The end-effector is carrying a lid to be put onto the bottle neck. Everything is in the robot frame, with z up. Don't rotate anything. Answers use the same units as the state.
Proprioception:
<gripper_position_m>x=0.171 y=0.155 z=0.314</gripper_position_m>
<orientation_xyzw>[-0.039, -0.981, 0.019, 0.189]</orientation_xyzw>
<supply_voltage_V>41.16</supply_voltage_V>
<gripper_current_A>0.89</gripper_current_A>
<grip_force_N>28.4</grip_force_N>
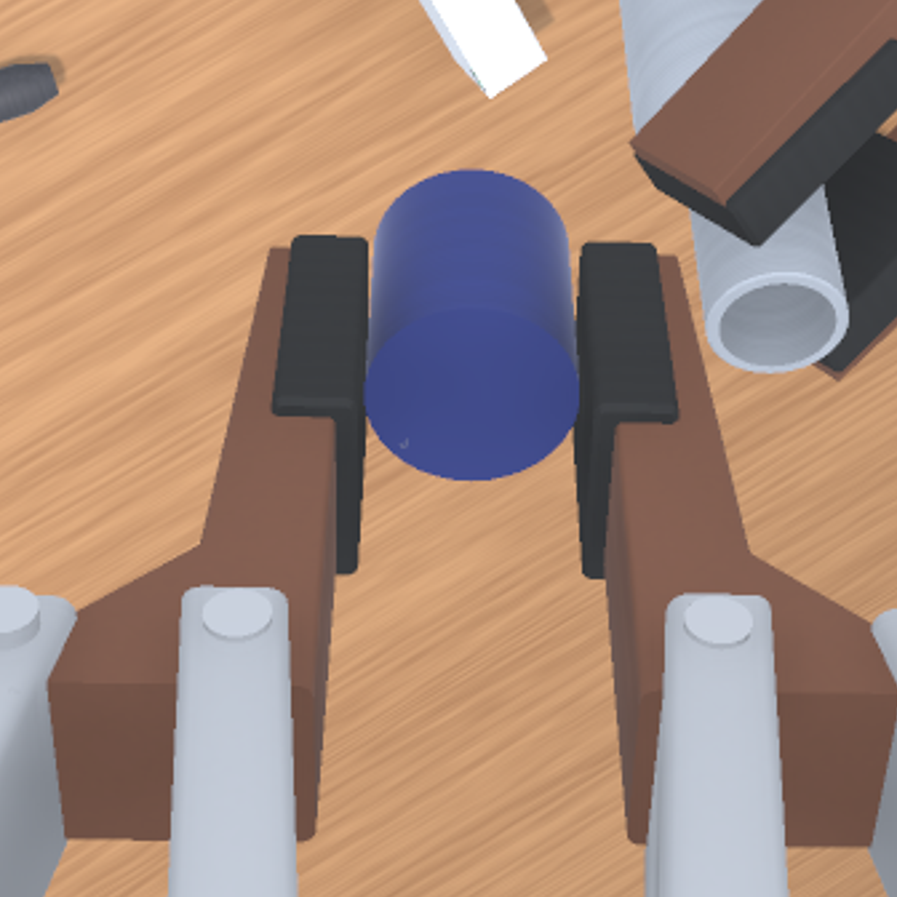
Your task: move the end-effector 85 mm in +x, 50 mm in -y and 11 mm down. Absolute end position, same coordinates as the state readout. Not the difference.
x=0.256 y=0.105 z=0.303
